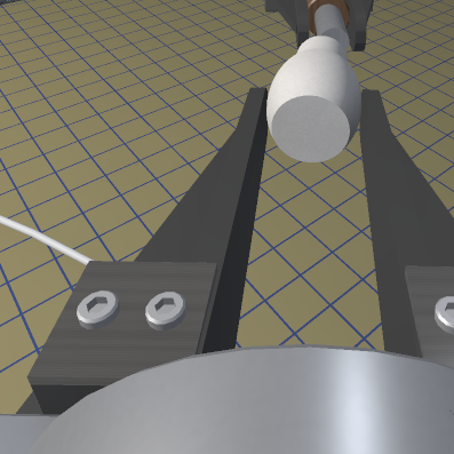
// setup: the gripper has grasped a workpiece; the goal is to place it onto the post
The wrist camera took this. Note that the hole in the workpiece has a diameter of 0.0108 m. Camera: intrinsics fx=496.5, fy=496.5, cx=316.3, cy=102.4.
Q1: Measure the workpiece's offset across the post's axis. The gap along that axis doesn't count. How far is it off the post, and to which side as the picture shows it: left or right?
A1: 5.0 mm to the left
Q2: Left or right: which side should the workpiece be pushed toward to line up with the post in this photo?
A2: right
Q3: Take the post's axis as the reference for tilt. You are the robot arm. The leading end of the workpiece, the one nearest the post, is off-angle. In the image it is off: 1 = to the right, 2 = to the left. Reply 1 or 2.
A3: 1
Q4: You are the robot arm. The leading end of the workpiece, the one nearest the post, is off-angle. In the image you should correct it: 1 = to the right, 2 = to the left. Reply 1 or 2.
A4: 2
